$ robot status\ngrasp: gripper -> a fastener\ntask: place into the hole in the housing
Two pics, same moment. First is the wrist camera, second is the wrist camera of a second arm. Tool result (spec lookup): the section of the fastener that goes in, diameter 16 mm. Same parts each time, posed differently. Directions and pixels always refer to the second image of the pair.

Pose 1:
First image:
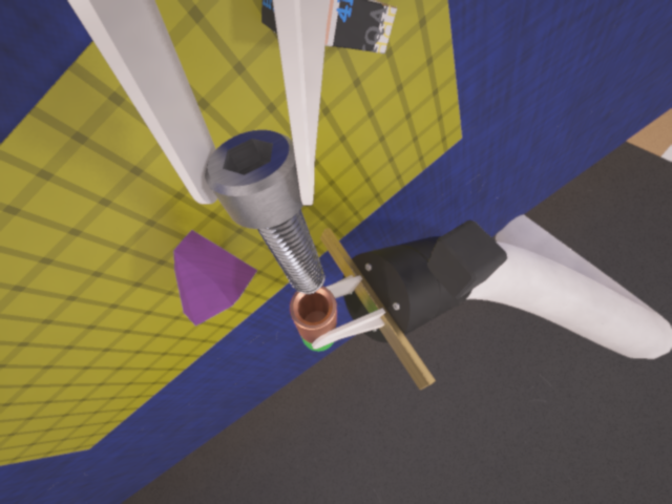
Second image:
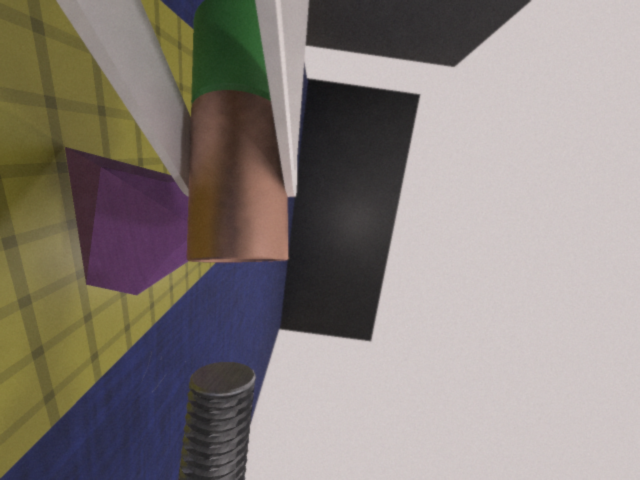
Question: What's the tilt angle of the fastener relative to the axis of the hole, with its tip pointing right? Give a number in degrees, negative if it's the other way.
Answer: 6
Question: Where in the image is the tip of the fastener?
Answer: [224, 374]
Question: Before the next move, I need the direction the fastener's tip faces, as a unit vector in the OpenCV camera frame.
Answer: [0.11, -0.99, 0.02]
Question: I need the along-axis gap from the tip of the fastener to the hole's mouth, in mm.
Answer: 28.2 mm

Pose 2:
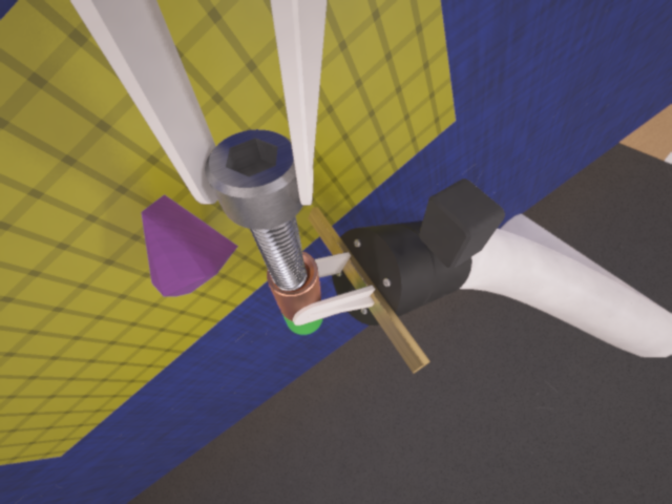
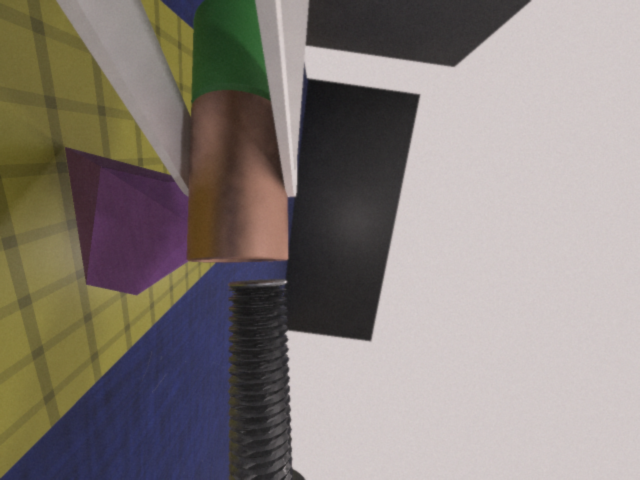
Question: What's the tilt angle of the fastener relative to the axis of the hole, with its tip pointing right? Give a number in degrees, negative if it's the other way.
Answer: -1
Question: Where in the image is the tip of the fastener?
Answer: [257, 280]
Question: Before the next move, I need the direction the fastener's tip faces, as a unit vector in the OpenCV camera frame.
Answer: [-0.04, -0.99, 0.10]
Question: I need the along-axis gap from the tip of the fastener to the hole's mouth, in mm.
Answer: 5.5 mm

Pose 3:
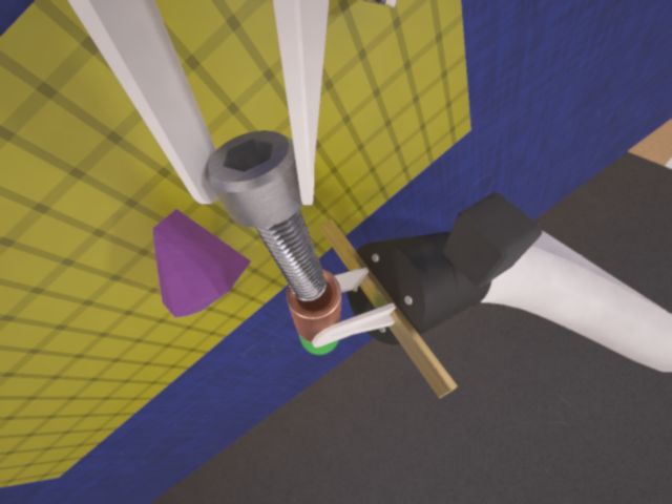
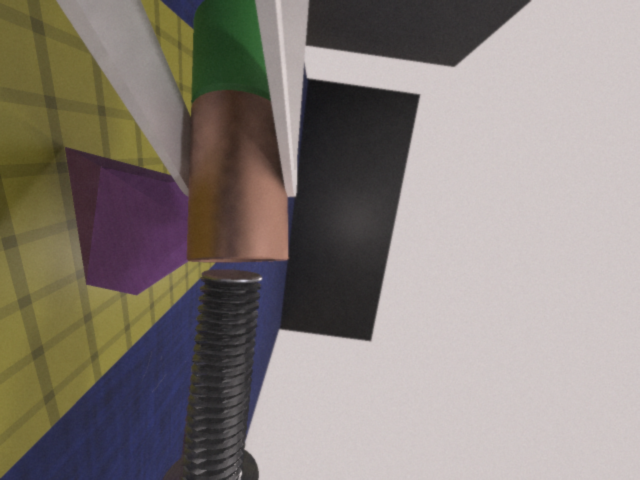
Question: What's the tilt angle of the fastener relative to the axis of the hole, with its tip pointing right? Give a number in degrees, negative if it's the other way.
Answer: 5
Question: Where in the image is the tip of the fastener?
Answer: [232, 273]
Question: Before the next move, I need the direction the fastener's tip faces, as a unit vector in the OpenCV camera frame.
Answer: [0.10, -0.99, 0.00]
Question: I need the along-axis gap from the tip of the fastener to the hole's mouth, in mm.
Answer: 3.3 mm

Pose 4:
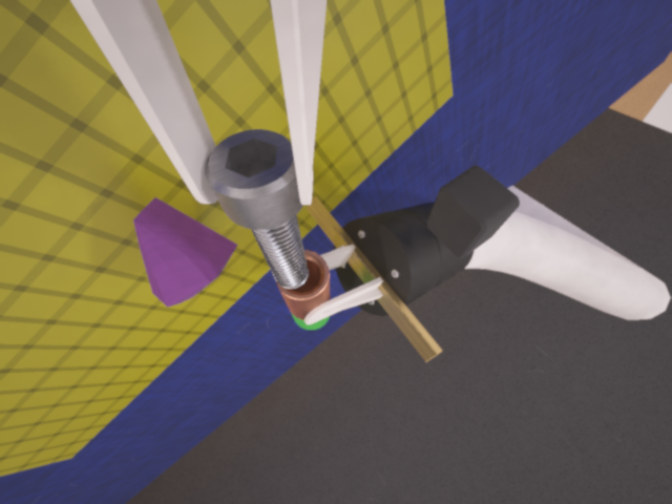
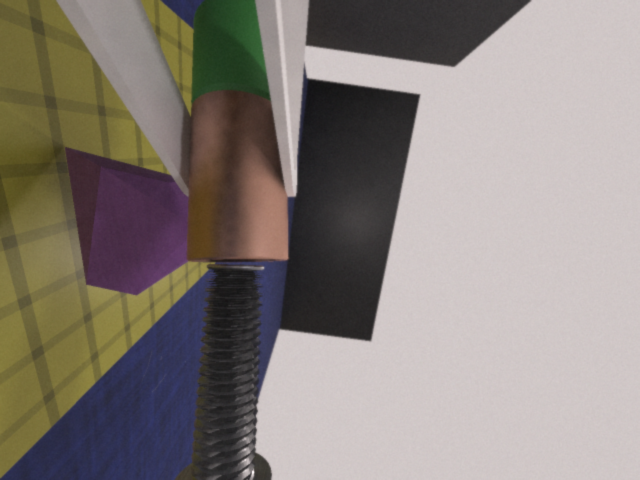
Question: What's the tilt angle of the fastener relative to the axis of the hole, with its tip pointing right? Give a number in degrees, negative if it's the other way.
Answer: 3
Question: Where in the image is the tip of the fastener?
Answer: [236, 264]
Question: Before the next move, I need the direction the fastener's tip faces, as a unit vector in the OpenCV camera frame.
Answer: [0.03, -0.99, 0.12]
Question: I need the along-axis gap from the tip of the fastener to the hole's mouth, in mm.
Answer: 1.0 mm

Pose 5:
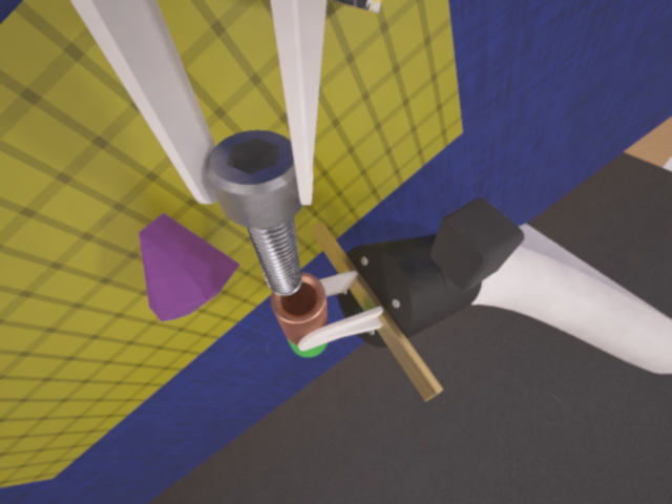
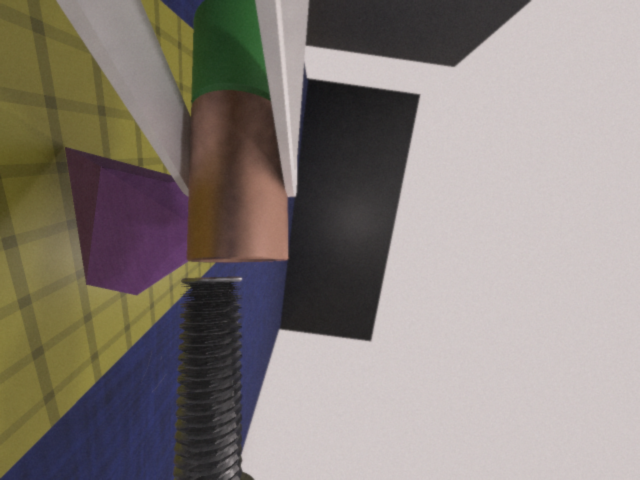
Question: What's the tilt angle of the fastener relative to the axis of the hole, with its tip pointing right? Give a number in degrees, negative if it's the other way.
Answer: 0
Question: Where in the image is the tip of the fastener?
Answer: [212, 277]
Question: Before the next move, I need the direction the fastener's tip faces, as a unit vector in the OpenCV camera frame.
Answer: [-0.04, -0.99, 0.14]
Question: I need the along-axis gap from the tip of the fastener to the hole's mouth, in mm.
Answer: 4.3 mm
